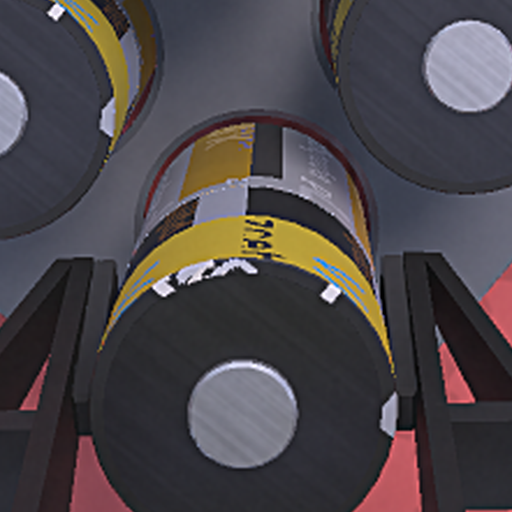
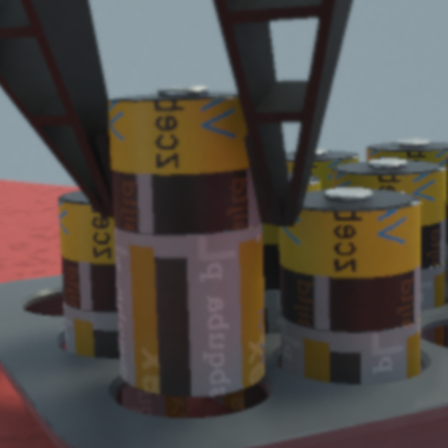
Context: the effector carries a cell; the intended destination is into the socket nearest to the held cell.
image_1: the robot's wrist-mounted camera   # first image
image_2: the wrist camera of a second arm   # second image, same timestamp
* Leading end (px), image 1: (256, 228)
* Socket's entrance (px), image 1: (256, 230)
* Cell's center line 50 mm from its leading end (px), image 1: (242, 410)
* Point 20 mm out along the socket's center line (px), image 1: (252, 286)
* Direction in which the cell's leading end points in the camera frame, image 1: [-0.01, -0.07, 1.00]
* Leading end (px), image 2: (192, 371)
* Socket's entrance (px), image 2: (190, 386)
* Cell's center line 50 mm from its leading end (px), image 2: (183, 95)
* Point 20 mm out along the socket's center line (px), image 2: (186, 278)
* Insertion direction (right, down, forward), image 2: [0.05, 0.99, 0.15]
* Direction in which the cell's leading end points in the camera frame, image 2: [0.04, 0.99, 0.15]
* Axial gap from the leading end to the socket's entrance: 2.4 mm
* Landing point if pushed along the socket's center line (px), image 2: (192, 384)
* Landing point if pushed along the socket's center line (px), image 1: (256, 222)

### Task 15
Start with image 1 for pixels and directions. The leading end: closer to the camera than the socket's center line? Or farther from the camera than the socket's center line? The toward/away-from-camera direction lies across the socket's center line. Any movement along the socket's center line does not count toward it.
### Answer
Closer

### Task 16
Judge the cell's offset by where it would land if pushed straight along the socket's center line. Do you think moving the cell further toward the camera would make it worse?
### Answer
Yes

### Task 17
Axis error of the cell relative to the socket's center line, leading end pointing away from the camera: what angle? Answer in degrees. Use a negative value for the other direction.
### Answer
0.1
